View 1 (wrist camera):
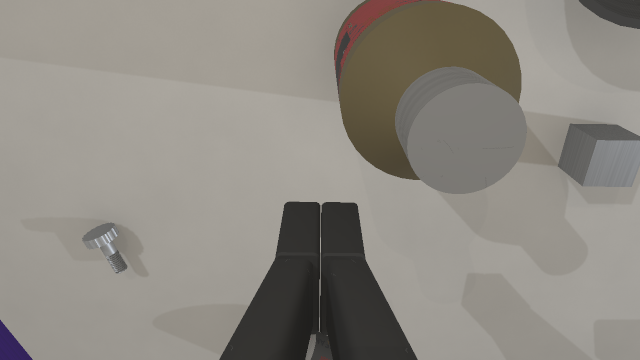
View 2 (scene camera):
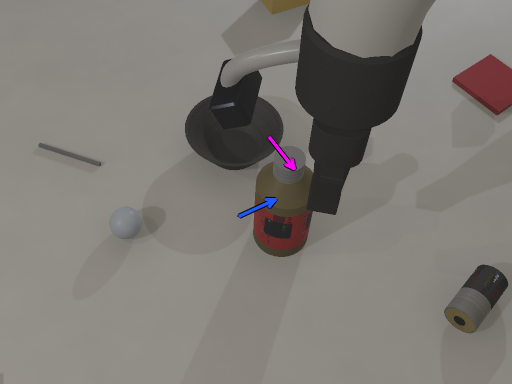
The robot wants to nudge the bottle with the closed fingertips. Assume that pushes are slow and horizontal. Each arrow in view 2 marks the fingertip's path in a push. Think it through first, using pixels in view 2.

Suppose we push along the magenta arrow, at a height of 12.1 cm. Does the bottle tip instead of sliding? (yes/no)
Center of mass: (284, 205)
Path: (269, 137) to (293, 168)
The push is 12.1 cm up, and the edge of the base is 2.9 cm past the center of mass.
Tipping takes table friction over about 0.2, and most tables have more.
Answer: yes
